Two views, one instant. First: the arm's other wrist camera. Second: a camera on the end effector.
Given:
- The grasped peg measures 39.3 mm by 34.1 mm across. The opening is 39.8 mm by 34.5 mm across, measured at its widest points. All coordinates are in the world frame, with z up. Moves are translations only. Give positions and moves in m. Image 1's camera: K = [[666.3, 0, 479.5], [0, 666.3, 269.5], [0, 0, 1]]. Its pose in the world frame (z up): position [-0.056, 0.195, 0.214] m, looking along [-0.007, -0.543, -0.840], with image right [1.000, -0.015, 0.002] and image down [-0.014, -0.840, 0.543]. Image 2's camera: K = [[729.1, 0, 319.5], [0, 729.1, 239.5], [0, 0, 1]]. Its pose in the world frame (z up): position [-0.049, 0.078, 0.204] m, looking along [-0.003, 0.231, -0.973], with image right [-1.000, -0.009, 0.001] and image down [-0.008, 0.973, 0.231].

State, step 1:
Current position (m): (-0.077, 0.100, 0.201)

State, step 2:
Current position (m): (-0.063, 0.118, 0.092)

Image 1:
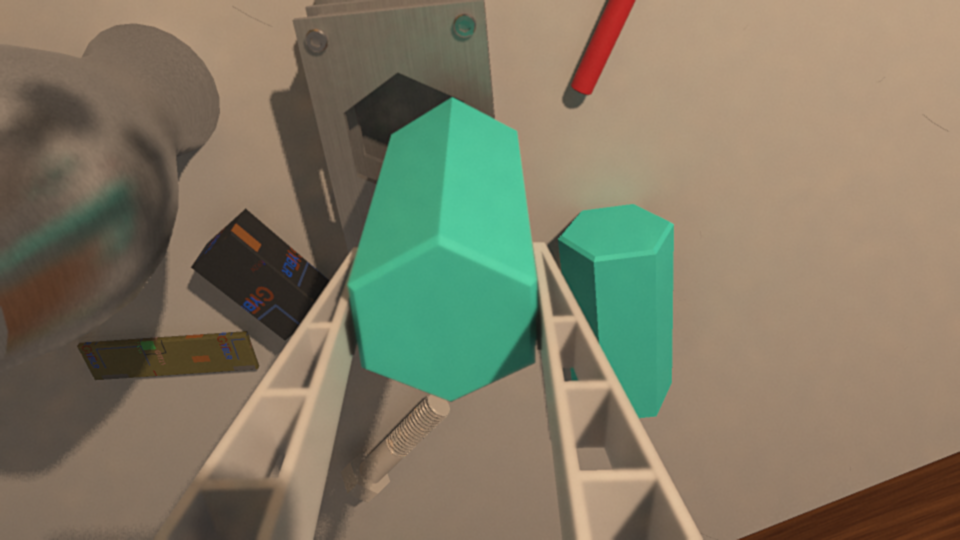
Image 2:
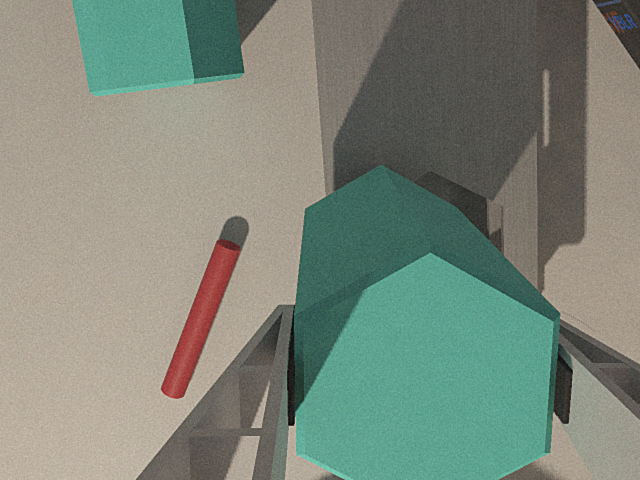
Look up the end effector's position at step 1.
(-0.077, 0.100, 0.201)
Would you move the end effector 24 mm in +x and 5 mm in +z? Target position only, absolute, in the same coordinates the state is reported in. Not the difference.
(-0.039, 0.118, 0.097)
